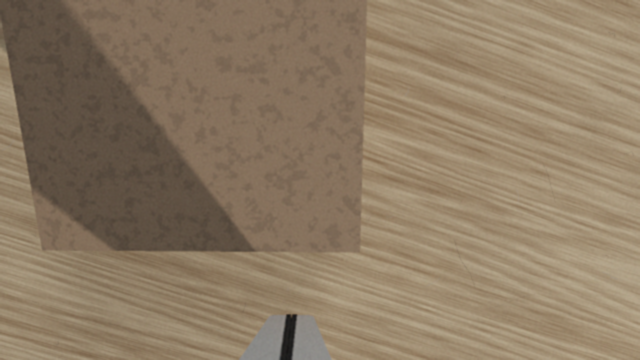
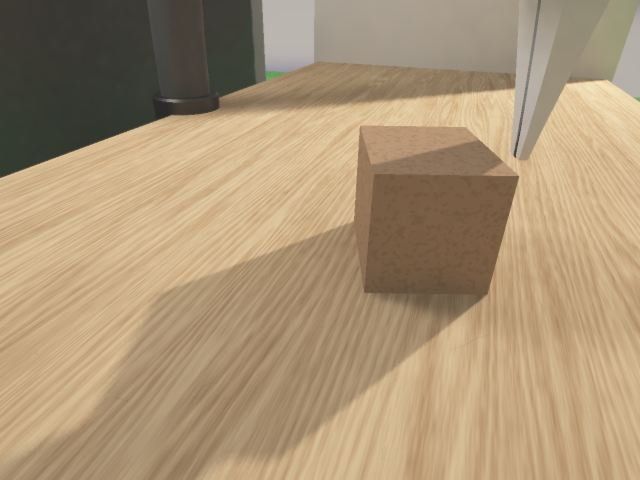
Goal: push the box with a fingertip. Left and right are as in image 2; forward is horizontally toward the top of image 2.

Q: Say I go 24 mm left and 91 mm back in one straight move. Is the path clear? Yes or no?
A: Yes
